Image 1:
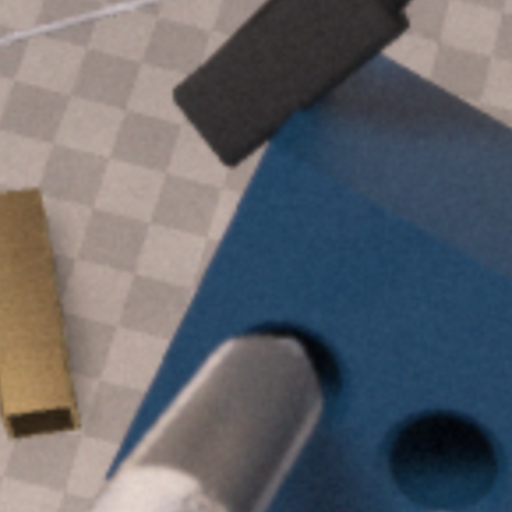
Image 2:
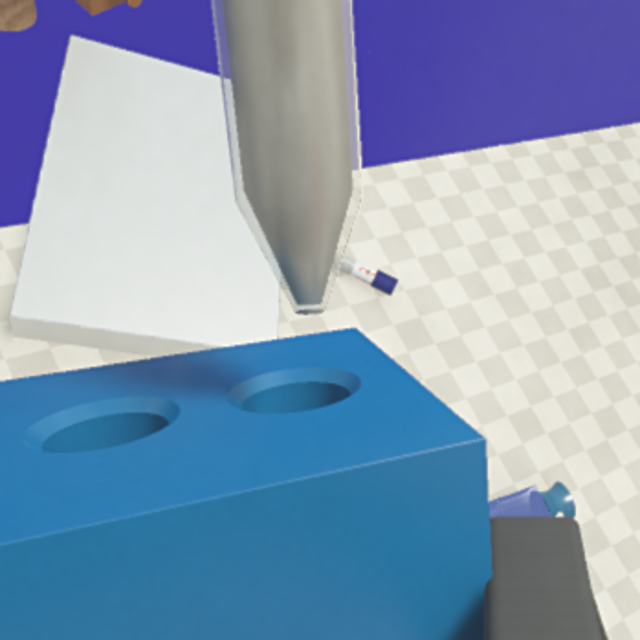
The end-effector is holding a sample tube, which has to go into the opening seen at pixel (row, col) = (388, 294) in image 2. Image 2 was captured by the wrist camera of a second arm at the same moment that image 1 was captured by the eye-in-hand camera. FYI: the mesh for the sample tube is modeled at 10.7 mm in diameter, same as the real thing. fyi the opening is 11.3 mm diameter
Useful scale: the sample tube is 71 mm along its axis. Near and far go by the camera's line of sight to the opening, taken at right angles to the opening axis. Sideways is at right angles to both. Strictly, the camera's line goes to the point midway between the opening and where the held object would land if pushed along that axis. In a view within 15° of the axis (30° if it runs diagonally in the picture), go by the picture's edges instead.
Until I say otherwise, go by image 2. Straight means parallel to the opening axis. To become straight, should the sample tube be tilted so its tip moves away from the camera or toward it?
It should be tilted so its tip moves away from the camera.
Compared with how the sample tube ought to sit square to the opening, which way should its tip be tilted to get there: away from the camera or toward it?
Away from the camera
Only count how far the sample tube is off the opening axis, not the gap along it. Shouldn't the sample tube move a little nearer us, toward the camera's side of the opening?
No
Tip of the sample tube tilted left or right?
Left
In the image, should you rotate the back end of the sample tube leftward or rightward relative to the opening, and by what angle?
Leftward, 3°
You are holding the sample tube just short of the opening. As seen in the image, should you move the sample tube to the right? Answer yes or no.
No
